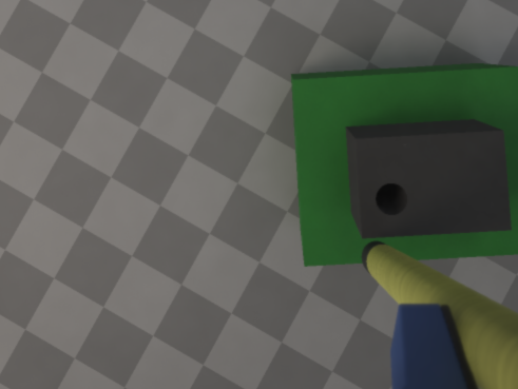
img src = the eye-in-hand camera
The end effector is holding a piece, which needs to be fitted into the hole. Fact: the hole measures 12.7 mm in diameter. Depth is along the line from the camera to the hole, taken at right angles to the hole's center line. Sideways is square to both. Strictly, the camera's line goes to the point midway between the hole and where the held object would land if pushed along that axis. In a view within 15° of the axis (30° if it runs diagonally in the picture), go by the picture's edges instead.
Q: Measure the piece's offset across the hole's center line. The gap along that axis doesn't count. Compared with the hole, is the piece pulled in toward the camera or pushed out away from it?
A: Pushed out

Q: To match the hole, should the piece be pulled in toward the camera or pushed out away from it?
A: Pulled in

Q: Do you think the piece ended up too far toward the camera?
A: No

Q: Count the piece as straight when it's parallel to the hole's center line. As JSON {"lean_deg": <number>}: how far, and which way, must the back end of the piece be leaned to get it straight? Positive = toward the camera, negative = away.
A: {"lean_deg": -18}

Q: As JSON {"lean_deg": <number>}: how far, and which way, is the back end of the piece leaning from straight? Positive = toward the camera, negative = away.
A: {"lean_deg": 18}

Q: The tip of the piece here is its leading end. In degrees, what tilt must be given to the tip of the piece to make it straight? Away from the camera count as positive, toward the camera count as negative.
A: -18°

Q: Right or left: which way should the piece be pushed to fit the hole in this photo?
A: It should be pushed to the right.

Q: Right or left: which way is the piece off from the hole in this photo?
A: It's off to the left.
